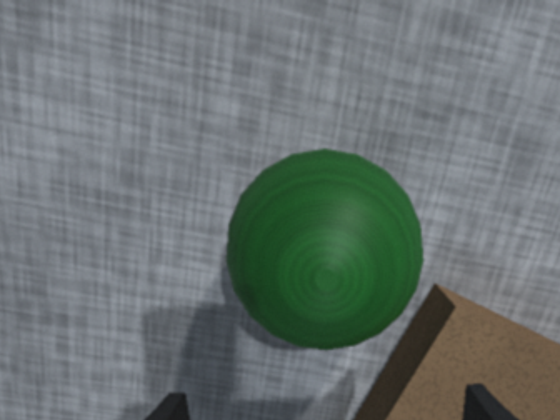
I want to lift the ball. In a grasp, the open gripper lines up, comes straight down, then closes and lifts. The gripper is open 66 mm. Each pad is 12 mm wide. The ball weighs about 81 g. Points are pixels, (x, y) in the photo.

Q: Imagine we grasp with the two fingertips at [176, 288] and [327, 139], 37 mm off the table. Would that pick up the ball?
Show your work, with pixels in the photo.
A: Way in: a finger hits the ball at [341, 156].
Answer: No.
